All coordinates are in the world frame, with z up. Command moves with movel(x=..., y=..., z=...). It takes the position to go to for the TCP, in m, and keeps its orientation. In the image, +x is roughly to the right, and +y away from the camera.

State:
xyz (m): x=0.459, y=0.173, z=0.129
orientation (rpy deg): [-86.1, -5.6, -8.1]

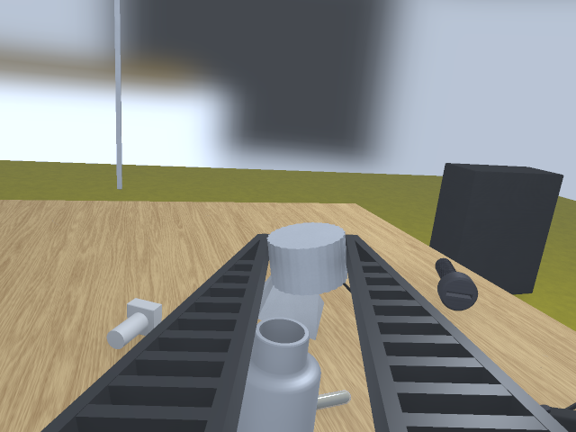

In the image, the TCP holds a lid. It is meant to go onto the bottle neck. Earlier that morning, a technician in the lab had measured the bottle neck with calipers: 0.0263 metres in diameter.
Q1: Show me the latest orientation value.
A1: [-86.1, -5.6, -8.1]

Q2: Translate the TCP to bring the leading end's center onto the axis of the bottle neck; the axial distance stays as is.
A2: movel(x=0.453, y=0.193, z=0.129)

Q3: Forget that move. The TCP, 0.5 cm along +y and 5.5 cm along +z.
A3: movel(x=0.459, y=0.178, z=0.184)
